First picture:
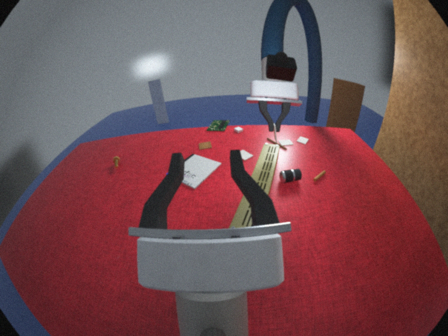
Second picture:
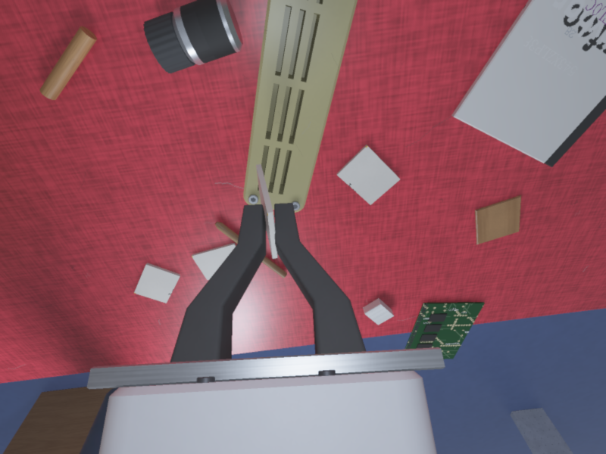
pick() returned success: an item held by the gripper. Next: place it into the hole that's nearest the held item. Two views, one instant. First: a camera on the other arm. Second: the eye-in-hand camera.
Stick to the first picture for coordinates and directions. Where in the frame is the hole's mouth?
[274, 150]

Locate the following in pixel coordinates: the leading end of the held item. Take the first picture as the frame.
[275, 140]

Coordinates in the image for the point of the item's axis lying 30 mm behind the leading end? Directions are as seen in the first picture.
[274, 125]

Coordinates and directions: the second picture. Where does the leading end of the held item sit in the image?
[261, 187]

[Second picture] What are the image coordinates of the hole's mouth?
[262, 169]

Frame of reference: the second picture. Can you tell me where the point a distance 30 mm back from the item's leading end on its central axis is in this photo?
[272, 233]

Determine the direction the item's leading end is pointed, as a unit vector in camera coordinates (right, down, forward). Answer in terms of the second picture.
[-0.23, -0.68, 0.69]

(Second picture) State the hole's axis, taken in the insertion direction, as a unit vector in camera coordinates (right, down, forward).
[-0.07, -0.58, 0.81]

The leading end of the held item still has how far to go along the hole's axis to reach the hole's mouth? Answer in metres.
0.021 m

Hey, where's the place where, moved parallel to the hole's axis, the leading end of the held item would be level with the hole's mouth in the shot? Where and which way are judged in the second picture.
[263, 169]

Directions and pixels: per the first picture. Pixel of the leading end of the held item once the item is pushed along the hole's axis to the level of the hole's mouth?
[274, 150]

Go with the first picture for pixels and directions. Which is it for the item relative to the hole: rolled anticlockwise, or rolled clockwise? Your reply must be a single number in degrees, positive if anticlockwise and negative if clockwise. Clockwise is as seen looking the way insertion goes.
14.3

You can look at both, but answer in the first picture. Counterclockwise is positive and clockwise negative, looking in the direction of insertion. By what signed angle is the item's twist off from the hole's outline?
+14.3°

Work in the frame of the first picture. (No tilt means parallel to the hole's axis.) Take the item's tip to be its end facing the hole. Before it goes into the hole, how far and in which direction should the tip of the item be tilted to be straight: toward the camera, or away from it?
7.6° away from the camera

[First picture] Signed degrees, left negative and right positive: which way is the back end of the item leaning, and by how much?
-10.9°

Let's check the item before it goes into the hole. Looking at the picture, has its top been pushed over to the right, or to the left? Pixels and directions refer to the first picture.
Left
